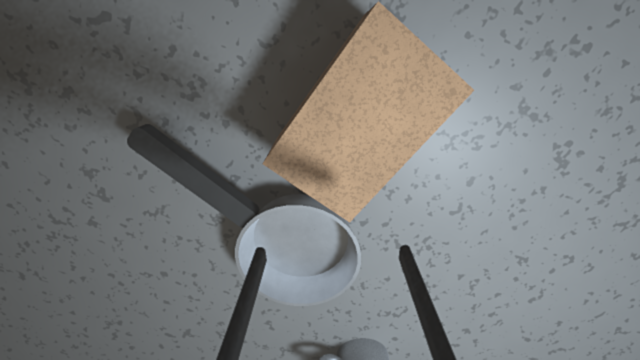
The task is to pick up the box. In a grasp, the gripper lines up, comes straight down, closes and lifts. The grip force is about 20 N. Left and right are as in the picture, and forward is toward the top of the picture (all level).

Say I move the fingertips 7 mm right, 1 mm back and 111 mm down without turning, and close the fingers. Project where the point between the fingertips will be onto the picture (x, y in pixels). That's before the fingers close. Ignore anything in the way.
(337, 175)

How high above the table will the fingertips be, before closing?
20 mm

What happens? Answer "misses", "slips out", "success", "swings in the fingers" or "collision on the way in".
slips out
